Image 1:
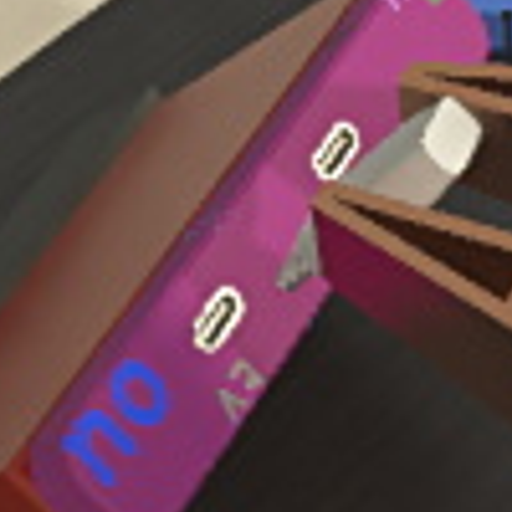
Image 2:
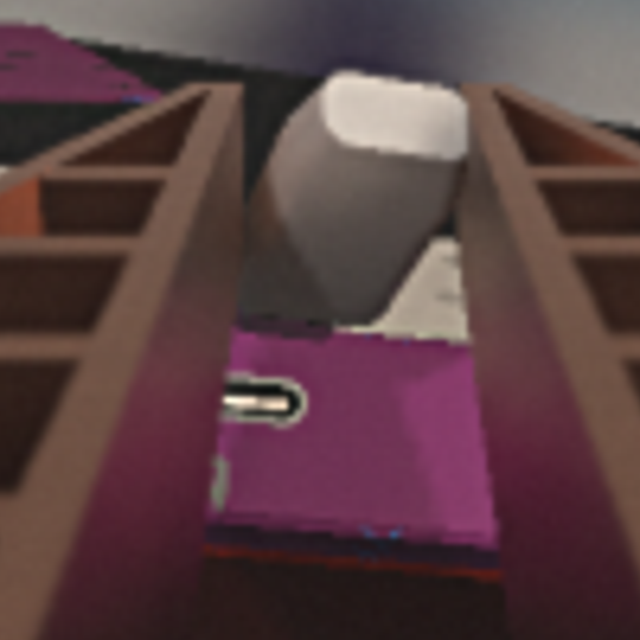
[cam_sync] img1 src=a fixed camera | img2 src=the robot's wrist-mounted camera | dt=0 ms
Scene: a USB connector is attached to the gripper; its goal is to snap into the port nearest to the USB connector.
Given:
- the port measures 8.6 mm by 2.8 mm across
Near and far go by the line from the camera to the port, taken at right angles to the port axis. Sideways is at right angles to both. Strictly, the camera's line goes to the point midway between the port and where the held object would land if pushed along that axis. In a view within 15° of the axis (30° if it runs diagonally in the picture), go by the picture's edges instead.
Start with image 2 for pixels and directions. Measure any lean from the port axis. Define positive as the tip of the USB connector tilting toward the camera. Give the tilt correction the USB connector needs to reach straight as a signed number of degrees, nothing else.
-8
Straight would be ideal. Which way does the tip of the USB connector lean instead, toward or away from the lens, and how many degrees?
Toward the lens, 8°
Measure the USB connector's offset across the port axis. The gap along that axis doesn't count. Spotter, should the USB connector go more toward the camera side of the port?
Yes
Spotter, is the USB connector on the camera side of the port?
No
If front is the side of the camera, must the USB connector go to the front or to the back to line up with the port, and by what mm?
To the front, 1 mm.
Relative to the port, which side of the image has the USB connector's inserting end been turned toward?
Left
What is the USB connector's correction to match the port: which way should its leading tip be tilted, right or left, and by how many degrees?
Right, 5 degrees
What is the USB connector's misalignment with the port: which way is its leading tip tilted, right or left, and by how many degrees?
Left, 5 degrees
